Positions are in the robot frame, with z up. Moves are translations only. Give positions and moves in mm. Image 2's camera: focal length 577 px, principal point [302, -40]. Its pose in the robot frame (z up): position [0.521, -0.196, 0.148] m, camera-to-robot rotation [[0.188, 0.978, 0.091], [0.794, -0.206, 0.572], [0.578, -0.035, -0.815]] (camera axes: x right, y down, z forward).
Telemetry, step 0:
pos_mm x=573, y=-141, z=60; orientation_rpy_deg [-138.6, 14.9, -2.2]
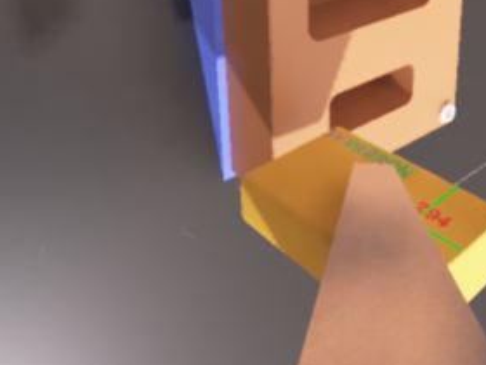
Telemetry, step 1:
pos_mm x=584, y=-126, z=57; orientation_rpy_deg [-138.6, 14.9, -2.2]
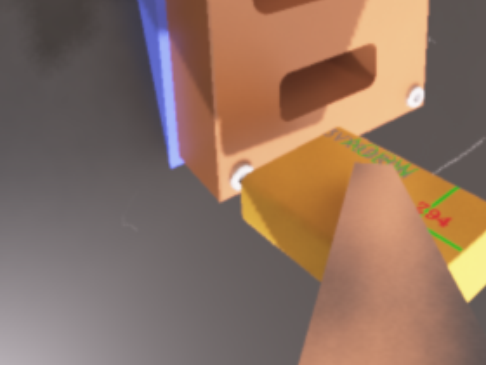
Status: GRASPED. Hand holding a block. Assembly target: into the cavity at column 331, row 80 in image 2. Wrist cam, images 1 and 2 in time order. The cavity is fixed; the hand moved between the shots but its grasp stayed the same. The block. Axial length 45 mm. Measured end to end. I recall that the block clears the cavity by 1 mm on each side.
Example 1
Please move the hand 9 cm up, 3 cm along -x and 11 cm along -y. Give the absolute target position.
x=554, y=-236, z=147
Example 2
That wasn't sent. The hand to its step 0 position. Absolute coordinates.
x=573, y=-141, z=60
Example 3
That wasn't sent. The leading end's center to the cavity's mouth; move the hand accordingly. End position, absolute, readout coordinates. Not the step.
x=571, y=-105, z=49
